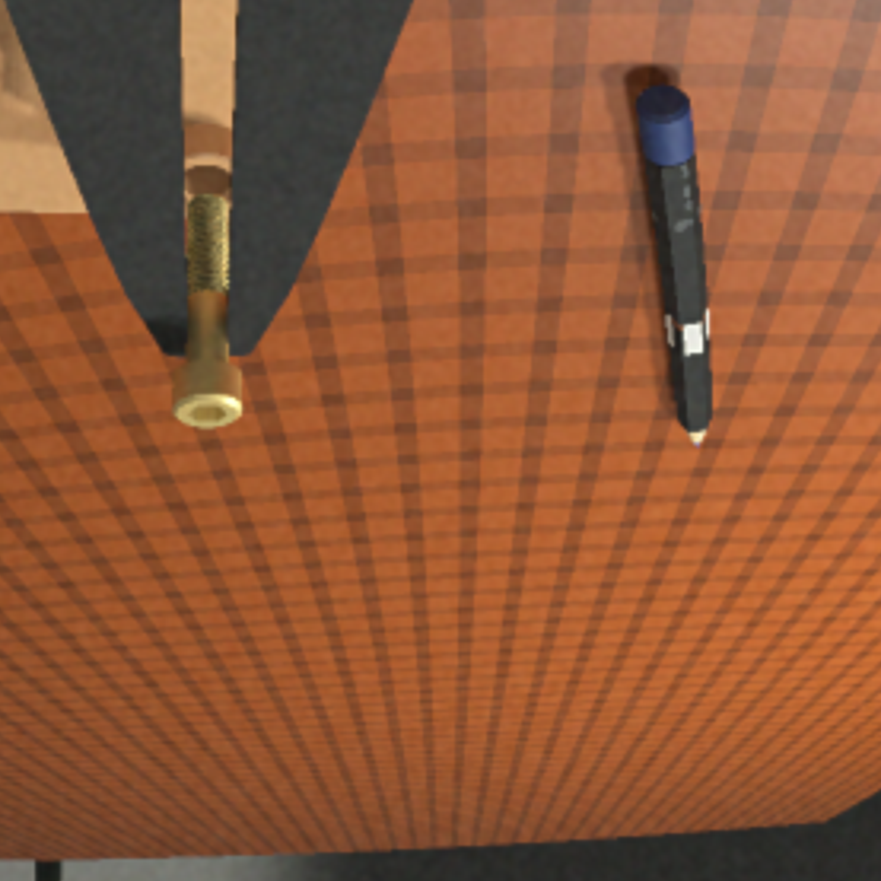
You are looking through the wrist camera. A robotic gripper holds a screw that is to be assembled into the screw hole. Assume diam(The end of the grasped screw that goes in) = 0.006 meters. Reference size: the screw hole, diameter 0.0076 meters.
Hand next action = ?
Tilt the screw's back end 4° closer to the camera, pivoting on its leading end. Shift the screw 0.0008 m closer to the camera. Then guide it straight in.
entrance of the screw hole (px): [205, 187]
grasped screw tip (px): [207, 204]
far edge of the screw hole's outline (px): [205, 203]
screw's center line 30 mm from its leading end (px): [207, 380]
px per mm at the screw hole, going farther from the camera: 4.5
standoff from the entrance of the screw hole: 0.0027 m
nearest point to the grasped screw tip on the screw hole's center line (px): [205, 200]
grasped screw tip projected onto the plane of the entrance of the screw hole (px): [207, 191]
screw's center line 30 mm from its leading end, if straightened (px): [205, 372]
